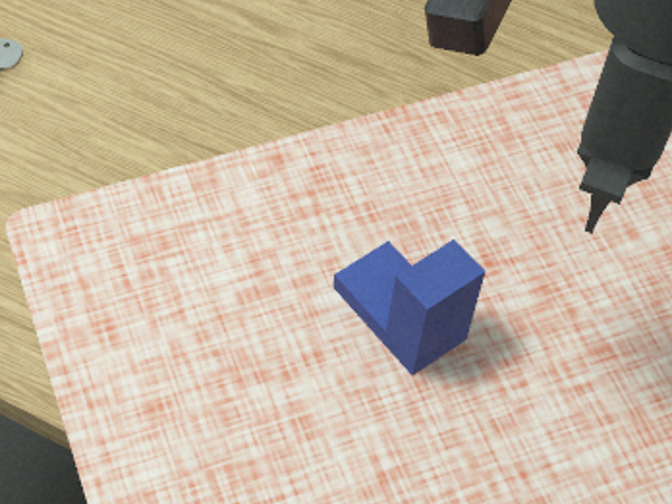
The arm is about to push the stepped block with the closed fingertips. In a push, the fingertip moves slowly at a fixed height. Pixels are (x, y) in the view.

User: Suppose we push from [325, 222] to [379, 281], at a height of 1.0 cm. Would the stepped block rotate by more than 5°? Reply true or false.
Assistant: false
